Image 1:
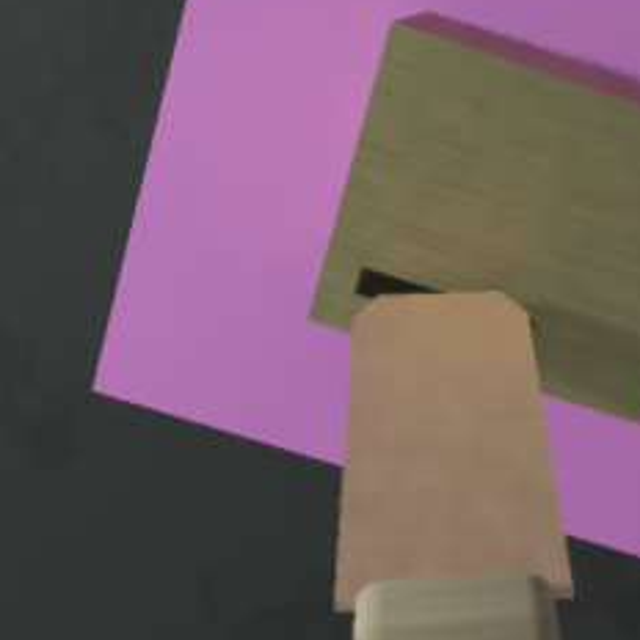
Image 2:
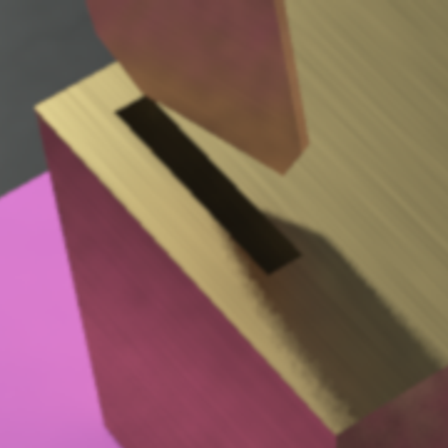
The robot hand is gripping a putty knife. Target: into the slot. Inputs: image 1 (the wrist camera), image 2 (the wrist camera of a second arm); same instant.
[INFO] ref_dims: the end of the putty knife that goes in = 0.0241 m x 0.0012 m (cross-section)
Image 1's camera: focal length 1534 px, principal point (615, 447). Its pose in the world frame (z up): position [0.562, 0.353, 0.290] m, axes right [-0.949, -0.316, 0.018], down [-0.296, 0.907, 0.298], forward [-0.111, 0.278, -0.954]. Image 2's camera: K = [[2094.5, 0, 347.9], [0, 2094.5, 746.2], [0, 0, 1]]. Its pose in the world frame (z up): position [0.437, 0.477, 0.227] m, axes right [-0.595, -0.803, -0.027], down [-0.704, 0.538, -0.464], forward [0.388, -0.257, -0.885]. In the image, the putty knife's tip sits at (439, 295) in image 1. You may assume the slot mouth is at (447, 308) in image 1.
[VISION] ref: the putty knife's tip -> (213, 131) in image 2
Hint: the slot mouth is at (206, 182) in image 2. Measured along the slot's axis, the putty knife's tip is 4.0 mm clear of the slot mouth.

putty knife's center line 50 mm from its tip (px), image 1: (448, 475)
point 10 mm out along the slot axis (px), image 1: (441, 323)
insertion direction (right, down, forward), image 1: [-0.02, -0.30, 0.95]
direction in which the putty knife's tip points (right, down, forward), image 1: [-0.12, -0.50, 0.86]
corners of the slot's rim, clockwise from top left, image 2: (113, 111), (147, 92), (303, 255), (267, 276)
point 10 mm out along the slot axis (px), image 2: (196, 108)
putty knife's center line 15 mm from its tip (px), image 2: (191, 46)
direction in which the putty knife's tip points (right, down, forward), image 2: [0.07, 0.23, 0.97]
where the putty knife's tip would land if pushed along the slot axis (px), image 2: (216, 160)
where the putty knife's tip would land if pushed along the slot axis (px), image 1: (441, 289)
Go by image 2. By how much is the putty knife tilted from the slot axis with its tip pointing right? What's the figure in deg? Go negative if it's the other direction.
4
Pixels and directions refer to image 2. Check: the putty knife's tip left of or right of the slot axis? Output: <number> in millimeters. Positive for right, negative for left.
1.3
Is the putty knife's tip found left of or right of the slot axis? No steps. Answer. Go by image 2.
right
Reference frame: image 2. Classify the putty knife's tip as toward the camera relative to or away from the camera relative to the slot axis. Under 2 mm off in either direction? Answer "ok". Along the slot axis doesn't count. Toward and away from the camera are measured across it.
away
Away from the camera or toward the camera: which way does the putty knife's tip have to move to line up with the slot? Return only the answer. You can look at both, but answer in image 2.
toward
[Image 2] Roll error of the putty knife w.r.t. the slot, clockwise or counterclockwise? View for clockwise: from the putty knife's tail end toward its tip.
counterclockwise
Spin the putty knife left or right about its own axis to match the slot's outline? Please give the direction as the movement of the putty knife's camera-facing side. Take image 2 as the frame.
left
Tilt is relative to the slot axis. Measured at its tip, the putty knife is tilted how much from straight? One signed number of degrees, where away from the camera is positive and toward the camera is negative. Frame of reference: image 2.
+14°
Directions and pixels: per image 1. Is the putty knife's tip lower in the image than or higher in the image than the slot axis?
higher
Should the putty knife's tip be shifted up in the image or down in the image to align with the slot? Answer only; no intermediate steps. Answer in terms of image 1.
down
